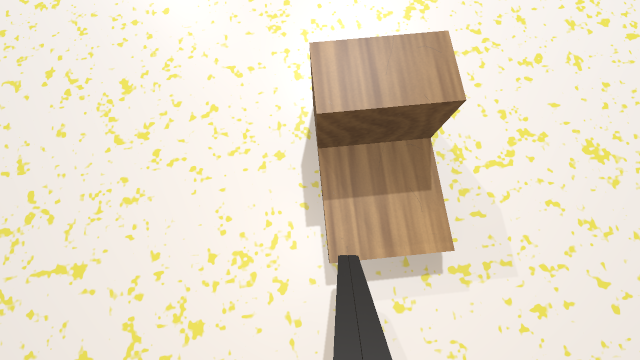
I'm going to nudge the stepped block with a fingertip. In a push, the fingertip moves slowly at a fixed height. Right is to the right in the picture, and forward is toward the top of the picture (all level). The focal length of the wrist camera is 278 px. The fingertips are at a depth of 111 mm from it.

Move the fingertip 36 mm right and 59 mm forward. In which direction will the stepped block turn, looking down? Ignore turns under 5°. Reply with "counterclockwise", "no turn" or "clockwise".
counterclockwise
